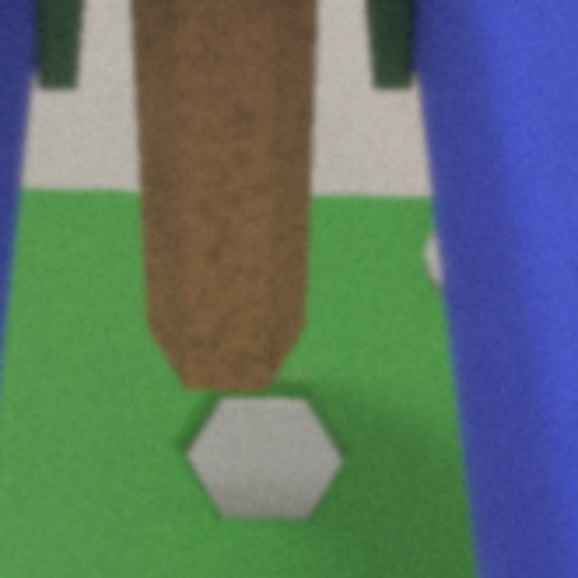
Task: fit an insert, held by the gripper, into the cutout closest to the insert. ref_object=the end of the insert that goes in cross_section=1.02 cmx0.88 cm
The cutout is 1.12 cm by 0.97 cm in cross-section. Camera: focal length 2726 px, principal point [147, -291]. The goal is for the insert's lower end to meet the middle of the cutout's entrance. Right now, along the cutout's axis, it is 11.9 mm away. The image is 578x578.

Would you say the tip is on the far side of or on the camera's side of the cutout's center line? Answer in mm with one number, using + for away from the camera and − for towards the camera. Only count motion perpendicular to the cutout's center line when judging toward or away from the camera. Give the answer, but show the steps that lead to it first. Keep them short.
Tip at [226, 327], cutout at [265, 444]
Gap along the axis ≈ 11.9 mm
Pushed straight in, it lands at [223, 407]
Its miss has a component of 34.1 px away from the camera
Scale that way ≈ 14.04 px/mm
Offset = 34.1 / 14.04 = 2.4 mm
Final answer: +2.4

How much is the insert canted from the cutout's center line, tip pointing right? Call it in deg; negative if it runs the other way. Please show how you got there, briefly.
Tip at [226, 327]
30 mm back along its center line: [224, 72]
If it were straight, that would be at [234, 82]
The difference has a component of 10.5 px left
At about 18.02 px/mm, that's 10.5 / 18.02 = 0.6 mm
Its top leans asin(0.6 / 30) = 1° that way, so its tip points right
Final answer: +1

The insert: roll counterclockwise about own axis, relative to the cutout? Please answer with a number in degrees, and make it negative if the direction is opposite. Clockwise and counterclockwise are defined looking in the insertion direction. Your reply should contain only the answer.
+1

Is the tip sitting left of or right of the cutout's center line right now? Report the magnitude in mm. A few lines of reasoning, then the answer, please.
Tip at [226, 327], cutout at [265, 444]
Gap along the axis ≈ 11.9 mm
Pushed straight in, it lands at [223, 407]
Its miss has a component of 43.9 px left
Scale that way ≈ 14.93 px/mm
Offset = 43.9 / 14.93 = 2.9 mm
Final answer: 2.9 mm left

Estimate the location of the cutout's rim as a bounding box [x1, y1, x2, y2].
[186, 376, 344, 514]

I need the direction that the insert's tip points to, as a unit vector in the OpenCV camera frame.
[0.02, 0.65, 0.76]

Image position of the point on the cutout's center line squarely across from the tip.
[270, 365]
